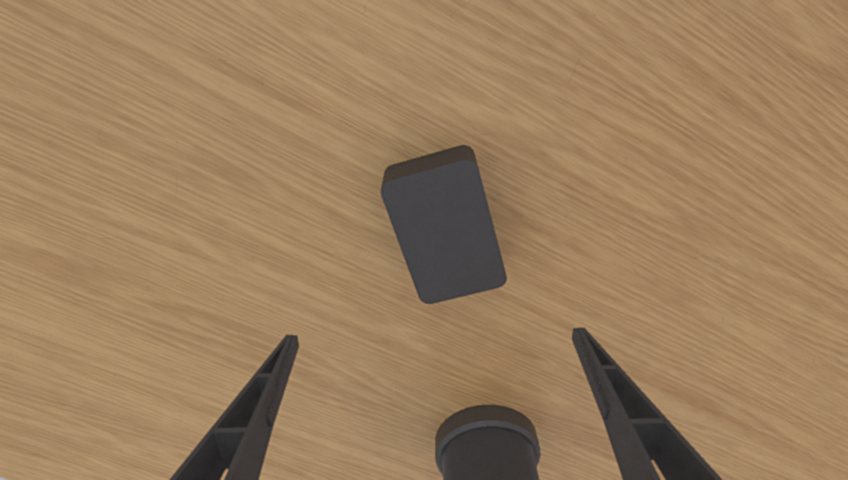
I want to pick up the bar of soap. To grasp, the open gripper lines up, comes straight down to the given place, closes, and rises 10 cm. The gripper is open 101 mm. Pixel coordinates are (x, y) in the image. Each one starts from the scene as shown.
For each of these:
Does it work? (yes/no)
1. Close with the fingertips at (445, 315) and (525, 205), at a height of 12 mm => no
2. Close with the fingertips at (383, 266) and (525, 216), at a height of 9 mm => yes
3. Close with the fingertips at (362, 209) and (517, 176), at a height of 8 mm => yes
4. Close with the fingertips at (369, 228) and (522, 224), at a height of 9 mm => yes
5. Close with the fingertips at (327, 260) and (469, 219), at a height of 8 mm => no
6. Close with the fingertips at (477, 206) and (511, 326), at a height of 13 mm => no
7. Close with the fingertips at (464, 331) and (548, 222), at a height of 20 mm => no
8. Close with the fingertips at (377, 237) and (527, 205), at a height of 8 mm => yes
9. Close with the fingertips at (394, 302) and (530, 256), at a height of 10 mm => no
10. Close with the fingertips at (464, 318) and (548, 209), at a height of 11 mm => no
